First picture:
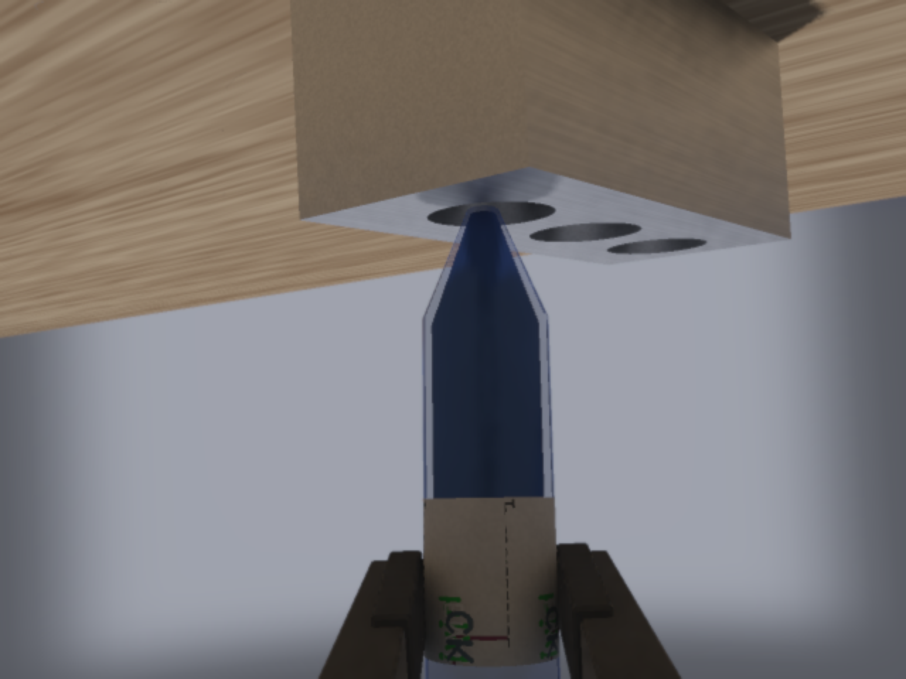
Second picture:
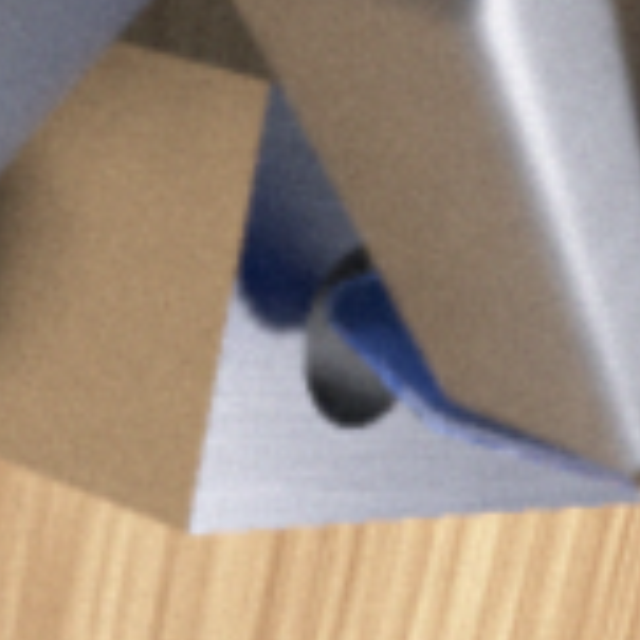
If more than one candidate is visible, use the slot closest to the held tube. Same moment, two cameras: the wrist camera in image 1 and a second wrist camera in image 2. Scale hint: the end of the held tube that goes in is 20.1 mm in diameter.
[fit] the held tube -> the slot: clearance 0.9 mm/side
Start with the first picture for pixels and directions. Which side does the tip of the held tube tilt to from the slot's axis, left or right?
right
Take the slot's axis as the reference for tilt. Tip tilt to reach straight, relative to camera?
7.3° toward the camera.
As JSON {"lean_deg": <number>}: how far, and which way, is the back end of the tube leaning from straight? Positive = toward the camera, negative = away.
{"lean_deg": 7.3}
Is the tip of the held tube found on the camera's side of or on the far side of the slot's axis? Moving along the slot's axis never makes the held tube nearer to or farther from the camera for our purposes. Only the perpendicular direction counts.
camera's side
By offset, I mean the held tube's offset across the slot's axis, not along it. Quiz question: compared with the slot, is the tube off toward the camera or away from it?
Toward it
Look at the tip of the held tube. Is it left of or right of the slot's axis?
left
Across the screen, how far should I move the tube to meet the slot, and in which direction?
1.3 mm to the right
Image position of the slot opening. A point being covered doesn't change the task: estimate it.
[491, 214]
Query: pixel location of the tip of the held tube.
[482, 210]
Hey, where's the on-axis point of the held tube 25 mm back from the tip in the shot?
[486, 362]
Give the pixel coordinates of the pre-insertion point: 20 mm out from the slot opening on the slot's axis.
[497, 332]
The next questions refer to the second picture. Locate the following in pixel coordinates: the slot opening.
[369, 335]
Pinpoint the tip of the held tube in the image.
[342, 306]
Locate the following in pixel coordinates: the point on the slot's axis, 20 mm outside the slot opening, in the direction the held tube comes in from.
[515, 383]
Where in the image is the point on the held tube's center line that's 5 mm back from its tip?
[375, 314]
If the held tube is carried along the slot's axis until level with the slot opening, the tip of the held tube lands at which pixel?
[338, 304]
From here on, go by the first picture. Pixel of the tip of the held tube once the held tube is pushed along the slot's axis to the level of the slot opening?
[482, 207]
